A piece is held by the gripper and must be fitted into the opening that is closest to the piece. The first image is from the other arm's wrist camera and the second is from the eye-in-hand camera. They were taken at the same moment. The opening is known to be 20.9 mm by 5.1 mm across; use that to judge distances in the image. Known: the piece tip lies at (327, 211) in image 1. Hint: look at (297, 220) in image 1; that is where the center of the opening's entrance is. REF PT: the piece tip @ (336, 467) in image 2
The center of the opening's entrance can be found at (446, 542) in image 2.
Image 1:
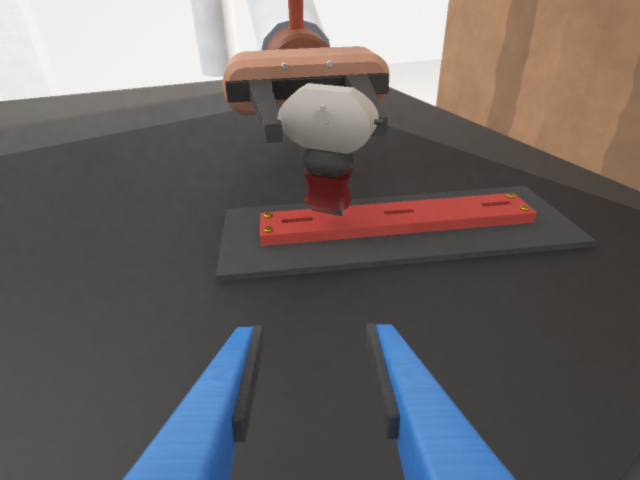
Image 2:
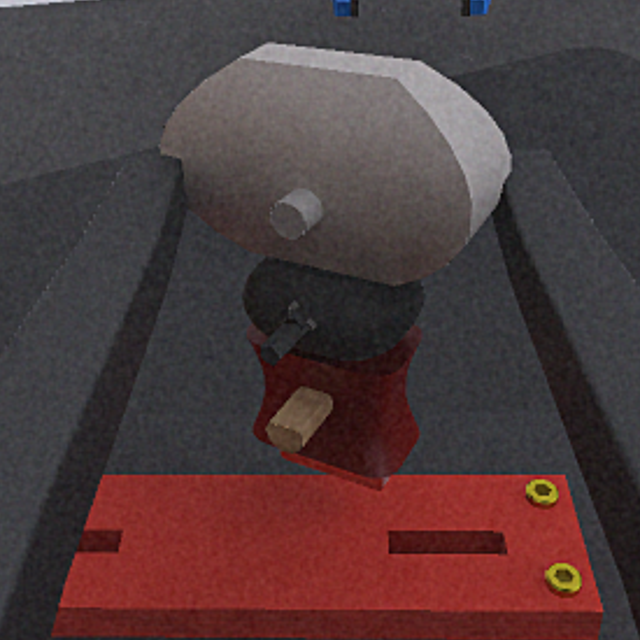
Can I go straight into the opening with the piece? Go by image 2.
No. Tilt the piece's top 5° to the near side, pivoting on its tip. Roll it 26° counterclockwise, as seen from its top. Shift the piece 20.3 mm right and 7.5 mm to the near side. Then guide it straight in.

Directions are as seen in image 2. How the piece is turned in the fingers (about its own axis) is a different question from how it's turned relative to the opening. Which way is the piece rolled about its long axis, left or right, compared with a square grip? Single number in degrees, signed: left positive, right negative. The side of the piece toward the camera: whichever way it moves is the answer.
26
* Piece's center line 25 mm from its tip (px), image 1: (328, 176)
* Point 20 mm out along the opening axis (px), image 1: (295, 192)
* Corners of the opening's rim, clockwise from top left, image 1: (281, 219), (312, 216), (313, 220), (281, 223)
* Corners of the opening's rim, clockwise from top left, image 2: (387, 530), (503, 531), (507, 554), (389, 553)
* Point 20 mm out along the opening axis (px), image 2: (452, 461)
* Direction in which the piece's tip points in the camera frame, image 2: [0.03, 0.91, 0.42]
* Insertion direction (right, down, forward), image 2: [0.03, 0.87, 0.50]
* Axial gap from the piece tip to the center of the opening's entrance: 9.4 mm
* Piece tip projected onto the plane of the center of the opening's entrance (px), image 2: (336, 503)
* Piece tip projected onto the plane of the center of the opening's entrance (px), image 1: (328, 224)

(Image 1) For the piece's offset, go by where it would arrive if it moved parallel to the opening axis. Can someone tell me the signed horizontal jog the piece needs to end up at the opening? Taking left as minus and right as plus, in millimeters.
-20.4 mm

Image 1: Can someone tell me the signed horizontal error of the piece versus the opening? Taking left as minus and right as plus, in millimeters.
+20.4 mm
